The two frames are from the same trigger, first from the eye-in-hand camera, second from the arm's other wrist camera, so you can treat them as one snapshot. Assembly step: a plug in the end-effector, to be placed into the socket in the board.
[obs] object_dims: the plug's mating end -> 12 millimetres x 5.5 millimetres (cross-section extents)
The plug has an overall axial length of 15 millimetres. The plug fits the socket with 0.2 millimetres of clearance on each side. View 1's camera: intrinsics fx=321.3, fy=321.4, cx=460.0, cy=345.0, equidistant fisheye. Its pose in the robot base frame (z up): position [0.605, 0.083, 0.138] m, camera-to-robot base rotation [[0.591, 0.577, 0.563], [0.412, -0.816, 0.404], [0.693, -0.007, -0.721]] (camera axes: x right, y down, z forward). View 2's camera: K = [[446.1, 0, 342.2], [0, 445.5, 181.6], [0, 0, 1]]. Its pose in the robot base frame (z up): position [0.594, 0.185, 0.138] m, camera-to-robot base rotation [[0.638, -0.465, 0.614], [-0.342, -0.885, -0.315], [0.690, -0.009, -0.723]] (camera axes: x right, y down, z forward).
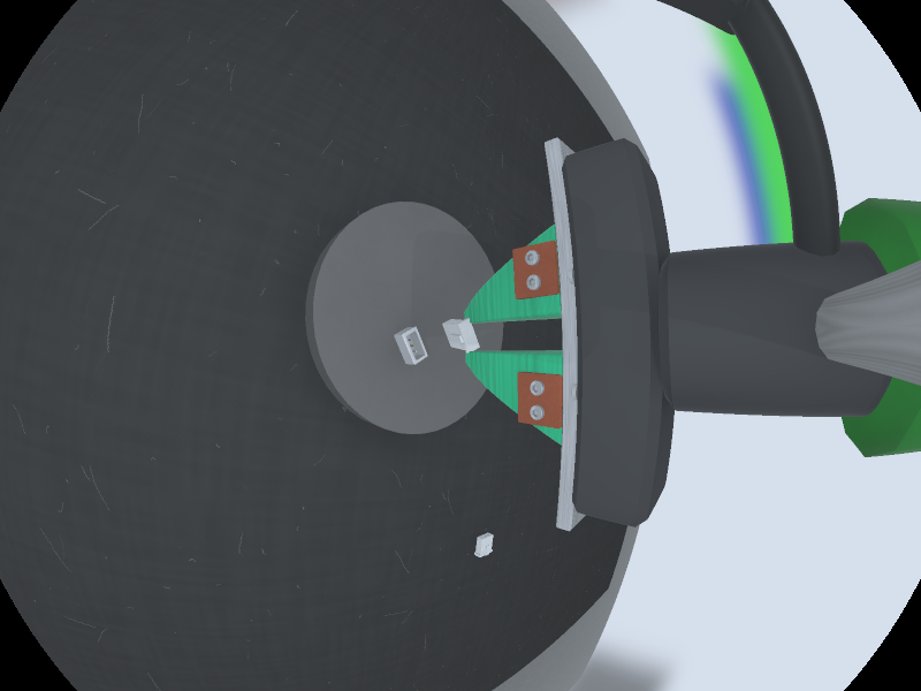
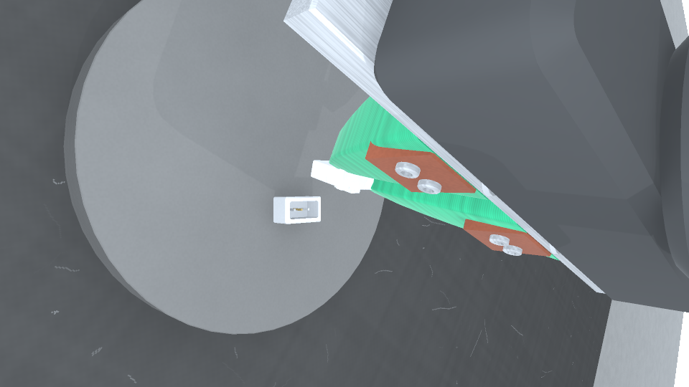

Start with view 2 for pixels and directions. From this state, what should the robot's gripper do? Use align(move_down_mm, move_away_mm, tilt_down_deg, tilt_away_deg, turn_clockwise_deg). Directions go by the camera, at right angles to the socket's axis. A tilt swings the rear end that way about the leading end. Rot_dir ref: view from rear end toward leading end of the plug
align(13.7, -0.4, -15, 0, 1)
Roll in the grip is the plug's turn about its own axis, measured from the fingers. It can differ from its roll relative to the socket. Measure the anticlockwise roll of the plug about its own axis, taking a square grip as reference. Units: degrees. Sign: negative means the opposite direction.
24
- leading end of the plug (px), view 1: (451, 333)
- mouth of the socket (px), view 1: (415, 345)
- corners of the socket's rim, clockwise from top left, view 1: (405, 336), (415, 330), (425, 354), (416, 360)
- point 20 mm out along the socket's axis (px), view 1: (444, 345)
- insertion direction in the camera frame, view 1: [-0.69, 0.01, 0.72]
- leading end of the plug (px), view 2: (325, 168)
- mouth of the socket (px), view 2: (304, 209)
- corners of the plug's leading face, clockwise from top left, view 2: (312, 159), (340, 160), (337, 176), (309, 176)
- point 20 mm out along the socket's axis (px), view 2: (345, 212)
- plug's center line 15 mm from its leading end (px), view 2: (357, 179)
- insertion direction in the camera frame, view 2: [-0.69, 0.01, 0.72]
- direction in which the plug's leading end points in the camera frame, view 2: [-0.67, -0.24, 0.70]
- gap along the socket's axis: 10.2 mm
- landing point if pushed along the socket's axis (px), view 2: (305, 169)
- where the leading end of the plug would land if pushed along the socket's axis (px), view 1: (436, 333)
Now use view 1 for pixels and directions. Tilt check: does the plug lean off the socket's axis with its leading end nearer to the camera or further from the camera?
further
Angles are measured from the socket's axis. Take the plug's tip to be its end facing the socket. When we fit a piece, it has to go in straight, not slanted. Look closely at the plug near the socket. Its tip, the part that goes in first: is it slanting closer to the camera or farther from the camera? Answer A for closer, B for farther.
B
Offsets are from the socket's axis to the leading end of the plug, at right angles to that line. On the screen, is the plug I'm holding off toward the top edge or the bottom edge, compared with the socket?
top
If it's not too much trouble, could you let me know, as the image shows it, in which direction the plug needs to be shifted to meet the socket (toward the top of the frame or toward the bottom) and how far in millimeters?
Toward the bottom of the frame, 5.2 mm
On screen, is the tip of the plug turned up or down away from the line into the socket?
up
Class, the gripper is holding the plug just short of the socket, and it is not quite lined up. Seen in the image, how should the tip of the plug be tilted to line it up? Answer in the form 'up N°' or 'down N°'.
down 6°
